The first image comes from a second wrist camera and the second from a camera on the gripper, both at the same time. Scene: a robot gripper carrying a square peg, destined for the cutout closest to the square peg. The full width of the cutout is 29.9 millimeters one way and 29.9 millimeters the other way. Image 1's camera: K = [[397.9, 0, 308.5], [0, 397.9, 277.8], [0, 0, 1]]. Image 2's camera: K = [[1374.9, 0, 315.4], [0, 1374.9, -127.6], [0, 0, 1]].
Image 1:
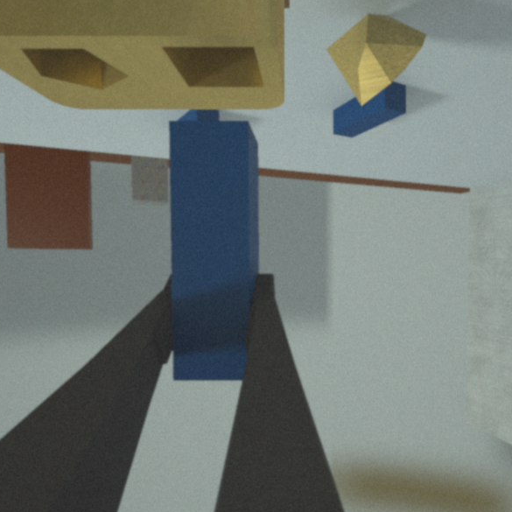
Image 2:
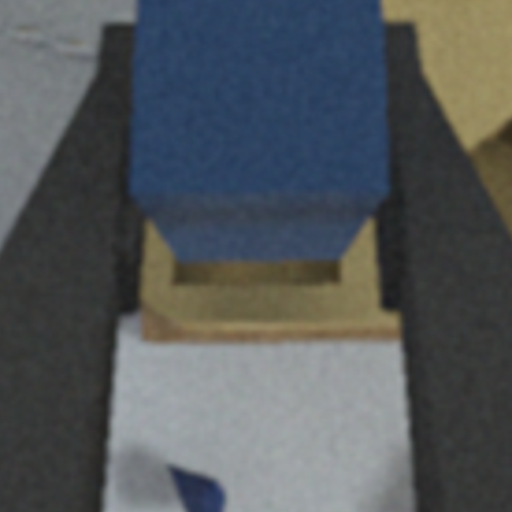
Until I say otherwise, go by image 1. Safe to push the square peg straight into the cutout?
Yes. It's lined up and straight, so guide it straight in.
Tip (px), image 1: (217, 133)
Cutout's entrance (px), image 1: (218, 69)
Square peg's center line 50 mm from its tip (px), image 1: (219, 270)
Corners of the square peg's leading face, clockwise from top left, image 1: (168, 120), (248, 120), (258, 143), (192, 143)
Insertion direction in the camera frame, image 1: [0.00, -1.00, -0.04]
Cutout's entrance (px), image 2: (256, 198)
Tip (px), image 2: (259, 178)
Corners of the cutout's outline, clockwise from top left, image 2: (175, 116), (338, 115), (341, 284), (171, 286)
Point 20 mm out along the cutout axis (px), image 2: (256, 184)
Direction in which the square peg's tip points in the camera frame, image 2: [-0.04, 0.34, 0.94]
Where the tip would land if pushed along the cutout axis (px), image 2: (260, 194)
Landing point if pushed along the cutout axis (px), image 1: (217, 70)
